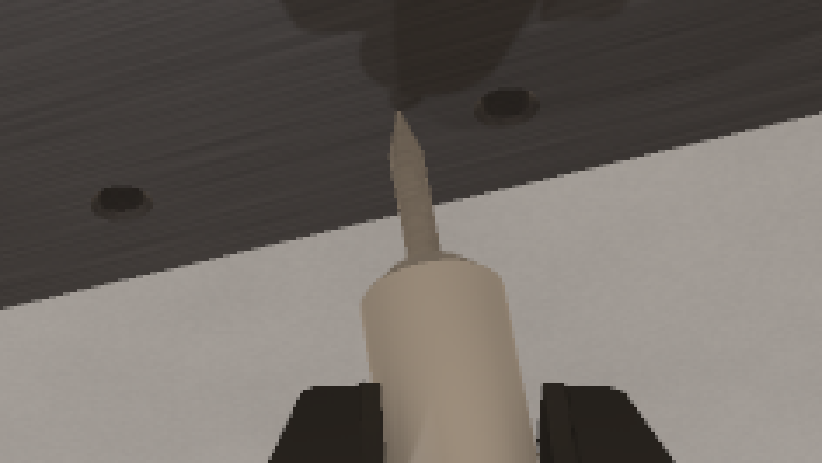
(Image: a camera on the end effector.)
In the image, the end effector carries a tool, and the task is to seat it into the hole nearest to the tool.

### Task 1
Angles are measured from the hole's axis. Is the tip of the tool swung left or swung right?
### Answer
It's swung left.

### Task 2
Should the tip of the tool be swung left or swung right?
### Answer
It should be swung right.

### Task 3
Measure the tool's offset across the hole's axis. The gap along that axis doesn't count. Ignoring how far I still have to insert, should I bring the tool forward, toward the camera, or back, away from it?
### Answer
I should bring it back.

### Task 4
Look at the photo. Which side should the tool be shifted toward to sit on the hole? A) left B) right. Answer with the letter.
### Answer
B

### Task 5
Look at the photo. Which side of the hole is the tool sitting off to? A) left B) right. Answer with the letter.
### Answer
A

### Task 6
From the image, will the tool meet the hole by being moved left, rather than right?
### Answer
No
